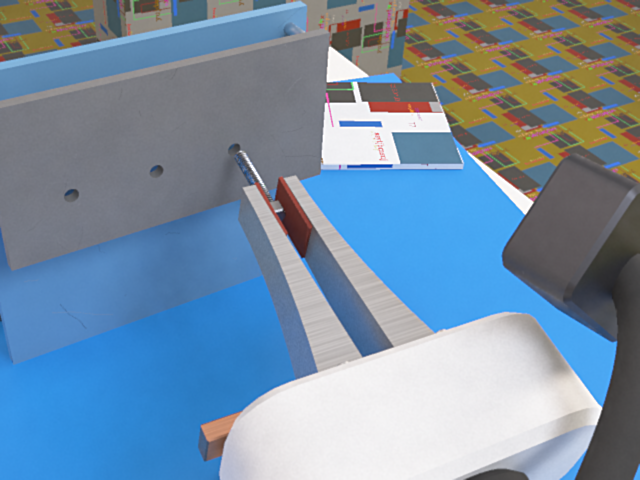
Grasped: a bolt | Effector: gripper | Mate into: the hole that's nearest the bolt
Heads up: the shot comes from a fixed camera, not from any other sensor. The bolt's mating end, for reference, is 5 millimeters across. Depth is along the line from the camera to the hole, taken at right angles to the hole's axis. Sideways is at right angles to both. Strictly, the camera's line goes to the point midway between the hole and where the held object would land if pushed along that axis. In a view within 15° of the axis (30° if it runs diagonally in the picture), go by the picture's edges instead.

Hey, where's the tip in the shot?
[239, 155]
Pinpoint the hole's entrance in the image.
[234, 149]
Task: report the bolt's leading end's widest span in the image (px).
13 px
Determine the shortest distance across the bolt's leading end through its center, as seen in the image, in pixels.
8 px
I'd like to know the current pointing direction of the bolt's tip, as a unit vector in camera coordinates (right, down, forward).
[-0.44, -0.72, 0.54]
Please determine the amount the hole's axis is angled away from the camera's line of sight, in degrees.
42 deg
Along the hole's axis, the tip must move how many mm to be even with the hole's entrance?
5 mm
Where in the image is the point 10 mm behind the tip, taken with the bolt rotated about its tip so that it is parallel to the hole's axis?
[252, 167]
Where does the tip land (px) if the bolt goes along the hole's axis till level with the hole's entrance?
[234, 149]
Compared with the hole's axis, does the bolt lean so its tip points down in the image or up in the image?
up
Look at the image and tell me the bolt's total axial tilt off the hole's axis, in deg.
14 deg
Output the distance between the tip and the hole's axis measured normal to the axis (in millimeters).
0 mm
